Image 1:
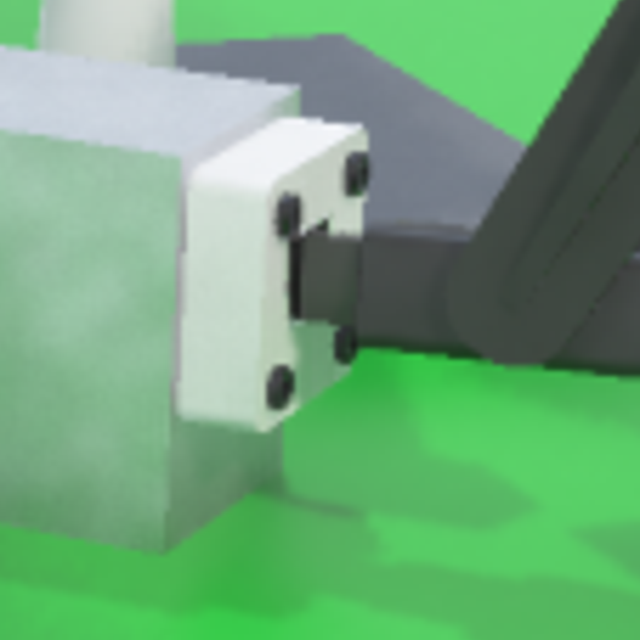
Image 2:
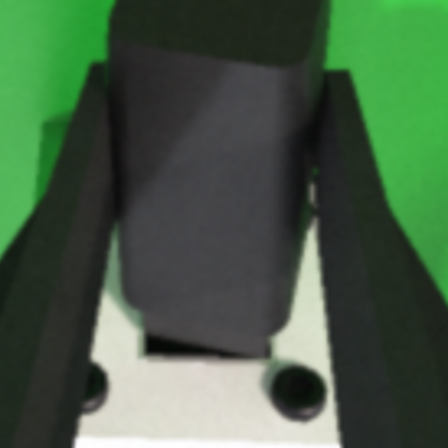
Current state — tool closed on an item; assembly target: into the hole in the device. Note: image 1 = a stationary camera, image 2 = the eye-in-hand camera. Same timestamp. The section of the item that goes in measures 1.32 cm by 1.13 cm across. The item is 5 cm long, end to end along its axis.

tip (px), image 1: (317, 276)
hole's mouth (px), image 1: (307, 272)
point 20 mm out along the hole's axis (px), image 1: (455, 295)
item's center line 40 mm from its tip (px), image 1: (622, 309)
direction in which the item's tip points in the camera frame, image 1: [-0.86, -0.10, 0.49]
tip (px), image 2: (214, 302)
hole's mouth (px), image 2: (207, 311)
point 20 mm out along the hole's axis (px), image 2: (213, 199)
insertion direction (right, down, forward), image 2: [0.02, 0.70, 0.72]
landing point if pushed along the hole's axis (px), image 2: (214, 310)
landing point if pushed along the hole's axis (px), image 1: (304, 274)
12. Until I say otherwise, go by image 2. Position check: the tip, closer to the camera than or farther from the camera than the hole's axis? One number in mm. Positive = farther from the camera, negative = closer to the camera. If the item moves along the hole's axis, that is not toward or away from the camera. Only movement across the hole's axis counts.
0.1
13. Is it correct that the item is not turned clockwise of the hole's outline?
No
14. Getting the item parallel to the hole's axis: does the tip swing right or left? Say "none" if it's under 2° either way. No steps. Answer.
none
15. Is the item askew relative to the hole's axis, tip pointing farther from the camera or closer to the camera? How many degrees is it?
farther, 2°
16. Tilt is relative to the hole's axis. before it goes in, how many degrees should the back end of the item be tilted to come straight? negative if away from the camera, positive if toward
-2°
